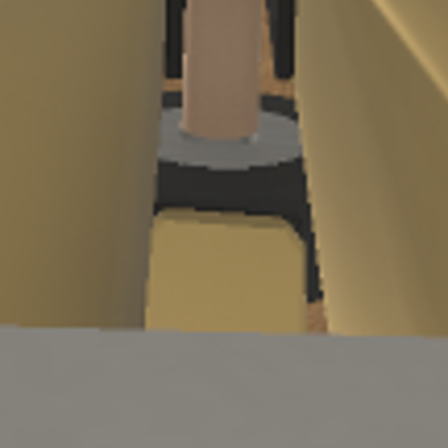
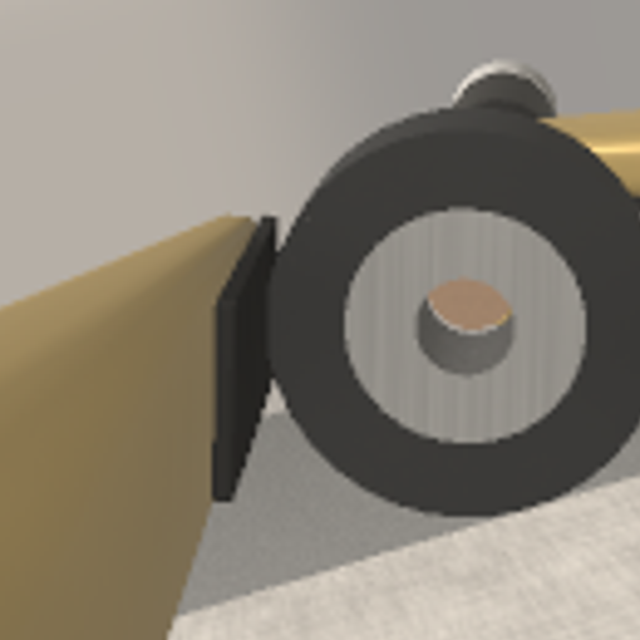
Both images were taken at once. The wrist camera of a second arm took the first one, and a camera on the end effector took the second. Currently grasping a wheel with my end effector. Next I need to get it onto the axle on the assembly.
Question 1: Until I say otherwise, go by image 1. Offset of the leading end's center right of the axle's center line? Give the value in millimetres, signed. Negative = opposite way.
0
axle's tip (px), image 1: [219, 126]
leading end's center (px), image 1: [219, 134]
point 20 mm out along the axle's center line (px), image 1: [214, 306]
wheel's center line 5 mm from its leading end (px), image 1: [218, 179]
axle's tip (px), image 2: [472, 285]
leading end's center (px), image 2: [472, 288]
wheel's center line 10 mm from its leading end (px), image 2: [466, 320]
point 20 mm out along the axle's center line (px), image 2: [459, 353]
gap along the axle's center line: 1 mm
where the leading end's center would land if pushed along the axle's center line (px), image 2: [472, 286]
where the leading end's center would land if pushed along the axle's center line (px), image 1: [220, 126]

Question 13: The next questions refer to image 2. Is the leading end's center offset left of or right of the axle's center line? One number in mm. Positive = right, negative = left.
0
